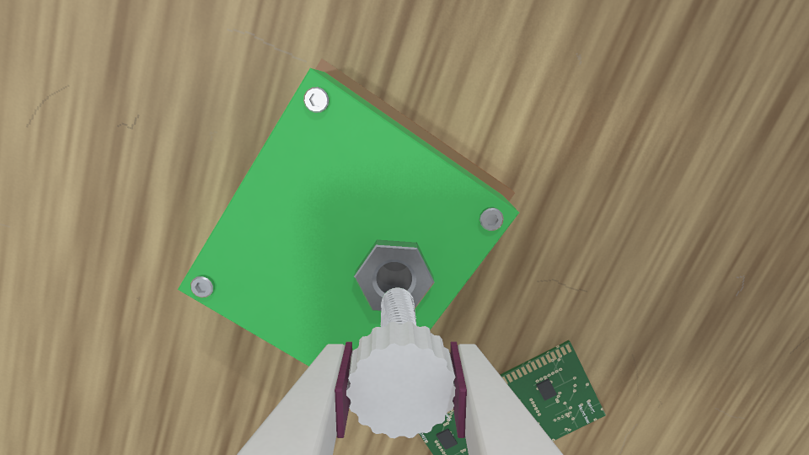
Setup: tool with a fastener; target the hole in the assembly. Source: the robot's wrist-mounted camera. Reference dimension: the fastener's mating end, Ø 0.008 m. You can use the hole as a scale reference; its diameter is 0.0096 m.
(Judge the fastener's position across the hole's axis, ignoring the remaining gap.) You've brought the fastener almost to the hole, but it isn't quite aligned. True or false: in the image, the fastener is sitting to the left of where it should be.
False
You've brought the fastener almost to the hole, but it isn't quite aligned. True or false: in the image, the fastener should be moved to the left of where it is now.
True
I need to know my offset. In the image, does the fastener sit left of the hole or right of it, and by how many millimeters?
Right of it, 1.1 mm
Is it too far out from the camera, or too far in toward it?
Too far out from the camera, 1.2 mm.
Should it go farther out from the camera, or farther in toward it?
Farther in toward the camera, 1.2 mm.
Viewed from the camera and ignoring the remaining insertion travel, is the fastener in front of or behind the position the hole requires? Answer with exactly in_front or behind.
behind
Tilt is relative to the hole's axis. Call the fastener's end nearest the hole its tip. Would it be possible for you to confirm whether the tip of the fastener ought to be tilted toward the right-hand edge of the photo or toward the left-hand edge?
It ought to be tilted toward the right-hand edge.
